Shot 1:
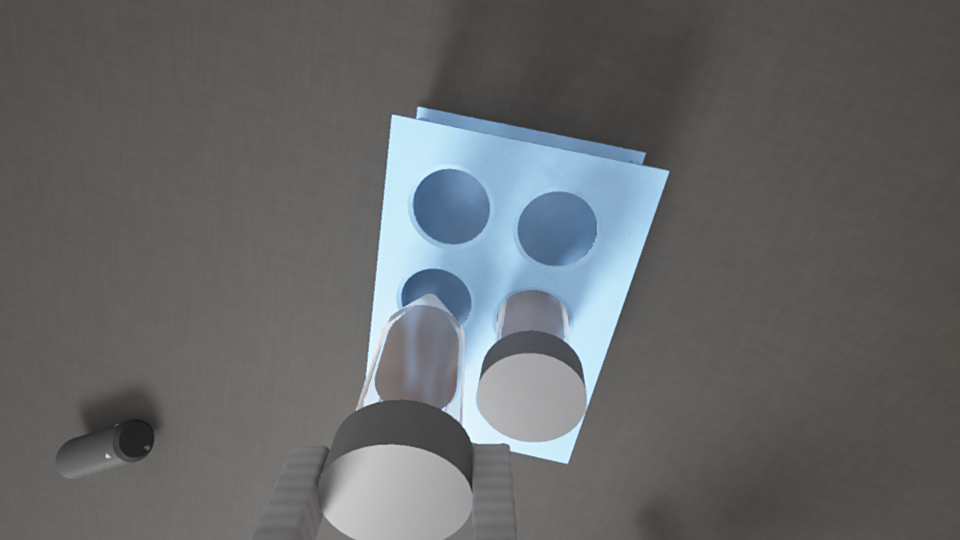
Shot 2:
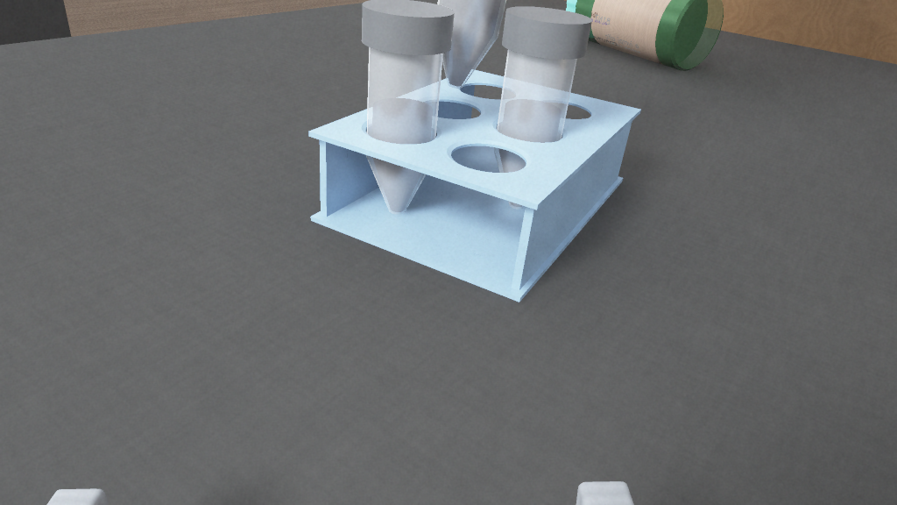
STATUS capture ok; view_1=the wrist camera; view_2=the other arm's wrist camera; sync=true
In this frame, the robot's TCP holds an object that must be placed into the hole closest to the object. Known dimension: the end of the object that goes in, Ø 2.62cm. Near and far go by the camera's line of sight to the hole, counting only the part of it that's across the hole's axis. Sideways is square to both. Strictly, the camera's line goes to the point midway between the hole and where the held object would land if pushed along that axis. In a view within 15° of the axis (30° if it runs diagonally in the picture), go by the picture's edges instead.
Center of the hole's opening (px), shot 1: (435, 302)
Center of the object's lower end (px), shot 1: (430, 301)
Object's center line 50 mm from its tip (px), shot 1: (412, 402)
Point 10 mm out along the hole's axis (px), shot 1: (429, 315)
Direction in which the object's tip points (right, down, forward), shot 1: [-0.01, -0.45, 0.90]
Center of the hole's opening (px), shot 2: (449, 107)
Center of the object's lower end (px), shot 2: (455, 85)
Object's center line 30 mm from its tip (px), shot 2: (469, 13)
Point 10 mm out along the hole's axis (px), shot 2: (452, 83)
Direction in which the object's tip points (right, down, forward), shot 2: [-0.18, 0.79, 0.59]
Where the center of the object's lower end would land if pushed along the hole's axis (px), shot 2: (453, 104)
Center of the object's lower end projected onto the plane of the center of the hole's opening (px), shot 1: (434, 291)
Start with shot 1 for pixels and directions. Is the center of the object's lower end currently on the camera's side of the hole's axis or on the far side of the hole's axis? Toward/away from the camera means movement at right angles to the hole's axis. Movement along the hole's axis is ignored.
Camera's side
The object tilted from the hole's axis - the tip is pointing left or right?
Left
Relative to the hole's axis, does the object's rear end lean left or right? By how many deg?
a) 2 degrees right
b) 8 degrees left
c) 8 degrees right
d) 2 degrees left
c
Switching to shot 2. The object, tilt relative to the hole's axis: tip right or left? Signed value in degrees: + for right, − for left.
-6
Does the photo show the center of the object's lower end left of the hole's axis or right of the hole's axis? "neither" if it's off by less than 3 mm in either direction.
neither
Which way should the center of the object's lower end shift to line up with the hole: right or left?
Left
